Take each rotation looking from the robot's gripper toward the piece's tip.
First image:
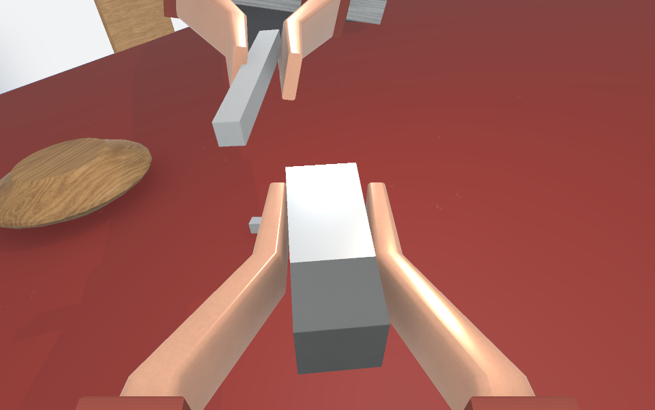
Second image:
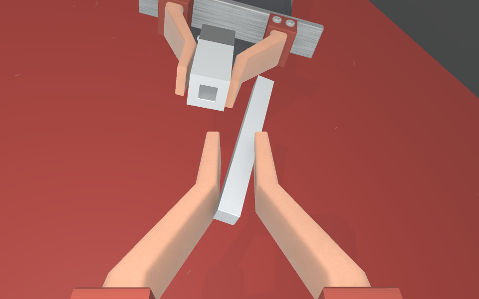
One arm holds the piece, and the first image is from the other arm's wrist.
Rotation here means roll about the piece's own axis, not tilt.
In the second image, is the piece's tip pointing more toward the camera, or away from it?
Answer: Away

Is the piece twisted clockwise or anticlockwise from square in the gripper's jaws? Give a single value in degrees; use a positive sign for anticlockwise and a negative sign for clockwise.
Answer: -16
